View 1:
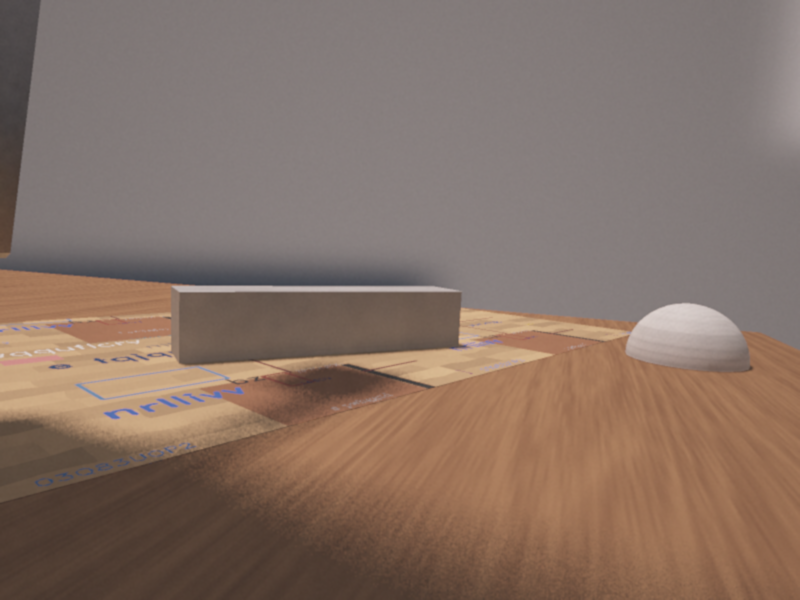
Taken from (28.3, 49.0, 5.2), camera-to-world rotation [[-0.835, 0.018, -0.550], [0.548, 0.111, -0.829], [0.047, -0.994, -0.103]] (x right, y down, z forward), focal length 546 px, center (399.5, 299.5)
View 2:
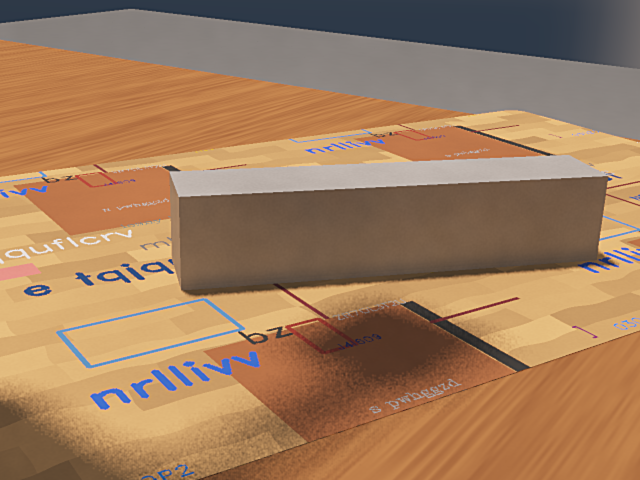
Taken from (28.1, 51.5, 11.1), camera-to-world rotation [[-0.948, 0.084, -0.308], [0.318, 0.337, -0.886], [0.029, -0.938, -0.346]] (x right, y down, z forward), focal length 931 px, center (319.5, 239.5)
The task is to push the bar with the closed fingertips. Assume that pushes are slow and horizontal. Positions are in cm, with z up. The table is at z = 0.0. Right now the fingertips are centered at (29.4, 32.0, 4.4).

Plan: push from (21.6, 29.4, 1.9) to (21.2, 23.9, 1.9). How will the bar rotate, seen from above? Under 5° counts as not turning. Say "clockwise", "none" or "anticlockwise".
clockwise
